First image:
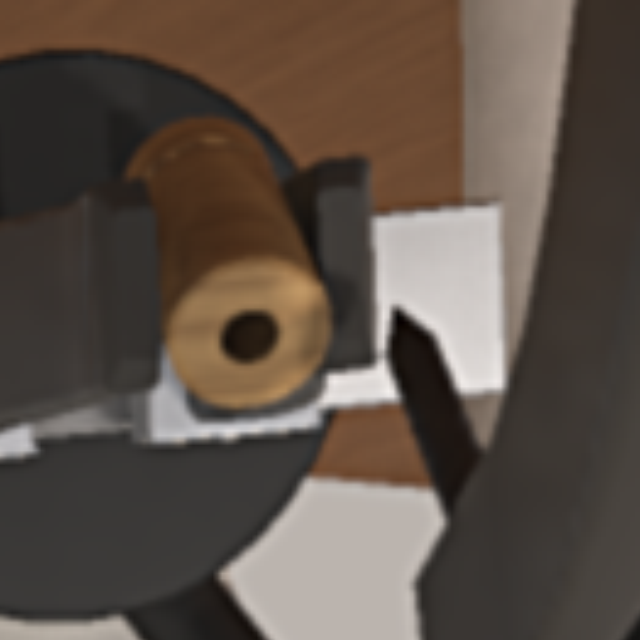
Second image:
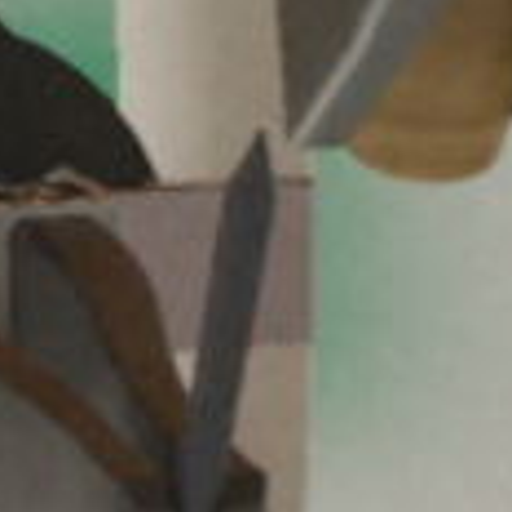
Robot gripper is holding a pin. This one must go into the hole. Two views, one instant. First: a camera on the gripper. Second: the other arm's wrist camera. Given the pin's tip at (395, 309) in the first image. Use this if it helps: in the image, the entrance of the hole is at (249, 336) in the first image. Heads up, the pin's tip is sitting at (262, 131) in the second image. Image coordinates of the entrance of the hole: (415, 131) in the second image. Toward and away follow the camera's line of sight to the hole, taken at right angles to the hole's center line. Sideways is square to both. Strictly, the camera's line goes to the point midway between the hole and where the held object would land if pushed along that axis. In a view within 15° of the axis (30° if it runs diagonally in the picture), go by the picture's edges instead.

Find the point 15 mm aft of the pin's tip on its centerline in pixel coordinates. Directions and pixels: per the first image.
(444, 434)

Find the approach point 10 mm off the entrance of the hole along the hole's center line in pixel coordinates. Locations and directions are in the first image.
(275, 409)

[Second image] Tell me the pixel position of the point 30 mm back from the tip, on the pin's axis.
(201, 471)

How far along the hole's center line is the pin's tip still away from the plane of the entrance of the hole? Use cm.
0.15 cm

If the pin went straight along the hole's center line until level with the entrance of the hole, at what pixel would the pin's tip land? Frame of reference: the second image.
(265, 113)

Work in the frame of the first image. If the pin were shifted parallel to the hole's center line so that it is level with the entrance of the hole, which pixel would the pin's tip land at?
(390, 298)

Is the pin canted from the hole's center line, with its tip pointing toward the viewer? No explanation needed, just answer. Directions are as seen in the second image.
No

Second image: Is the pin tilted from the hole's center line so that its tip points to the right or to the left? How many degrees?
Left, 1 deg

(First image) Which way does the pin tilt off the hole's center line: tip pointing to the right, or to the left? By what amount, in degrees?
Right, 2 deg
